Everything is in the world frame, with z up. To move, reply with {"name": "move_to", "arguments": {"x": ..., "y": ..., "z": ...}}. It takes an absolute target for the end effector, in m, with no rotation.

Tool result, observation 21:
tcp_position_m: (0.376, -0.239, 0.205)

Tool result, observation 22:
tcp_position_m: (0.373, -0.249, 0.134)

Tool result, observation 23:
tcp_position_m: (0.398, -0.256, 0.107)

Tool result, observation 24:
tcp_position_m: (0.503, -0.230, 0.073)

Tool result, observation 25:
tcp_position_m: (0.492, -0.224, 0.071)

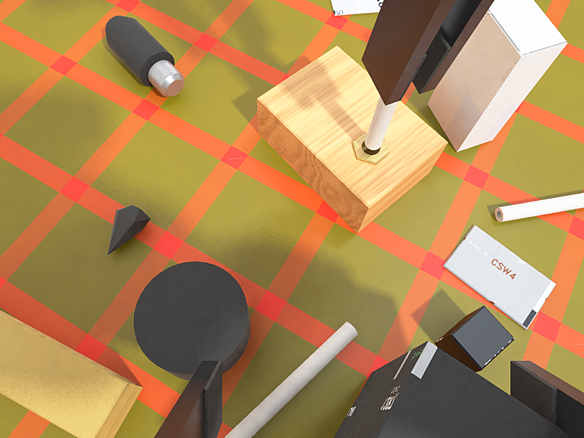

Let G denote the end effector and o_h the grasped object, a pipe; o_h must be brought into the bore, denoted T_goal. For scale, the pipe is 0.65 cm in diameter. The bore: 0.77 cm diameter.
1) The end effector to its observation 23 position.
{"name": "move_to", "arguments": {"x": 0.398, "y": -0.256, "z": 0.107}}
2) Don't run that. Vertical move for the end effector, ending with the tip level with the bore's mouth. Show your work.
Now at (0.492, -0.224, 0.071)
Move by (0.000, 0.000, -0.003)
x: 0.492 + 0.000 = 0.492
y: -0.224 + 0.000 = -0.224
z: 0.071 - 0.003 = 0.068
Final answer: {"name": "move_to", "arguments": {"x": 0.492, "y": -0.224, "z": 0.068}}
